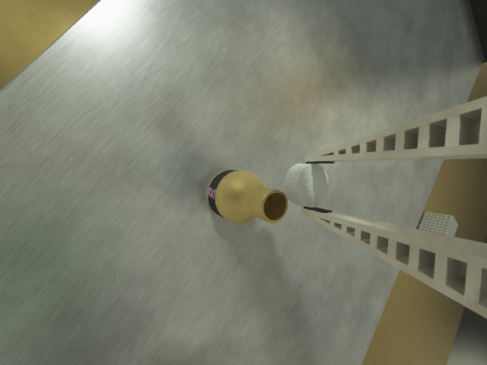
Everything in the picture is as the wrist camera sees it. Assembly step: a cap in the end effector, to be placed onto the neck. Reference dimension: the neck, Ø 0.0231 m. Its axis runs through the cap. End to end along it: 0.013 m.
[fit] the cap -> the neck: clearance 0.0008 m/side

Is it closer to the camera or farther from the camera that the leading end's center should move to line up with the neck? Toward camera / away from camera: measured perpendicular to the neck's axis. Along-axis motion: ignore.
closer
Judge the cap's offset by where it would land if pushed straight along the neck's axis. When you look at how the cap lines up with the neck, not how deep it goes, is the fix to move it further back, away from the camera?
No
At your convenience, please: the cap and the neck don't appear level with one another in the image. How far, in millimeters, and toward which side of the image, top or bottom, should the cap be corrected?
Toward the bottom, 18.5 mm
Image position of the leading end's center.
(299, 184)
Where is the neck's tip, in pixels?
(275, 206)
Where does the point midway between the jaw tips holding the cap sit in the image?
(308, 185)
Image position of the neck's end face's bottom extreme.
(272, 222)
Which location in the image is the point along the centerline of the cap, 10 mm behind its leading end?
(310, 185)
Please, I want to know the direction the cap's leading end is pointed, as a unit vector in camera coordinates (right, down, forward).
[-0.48, -0.07, 0.88]
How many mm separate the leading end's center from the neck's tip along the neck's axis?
2.5 mm
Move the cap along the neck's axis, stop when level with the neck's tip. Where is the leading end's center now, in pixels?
(297, 183)
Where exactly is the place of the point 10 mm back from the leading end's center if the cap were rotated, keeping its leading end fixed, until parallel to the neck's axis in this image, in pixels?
(310, 185)
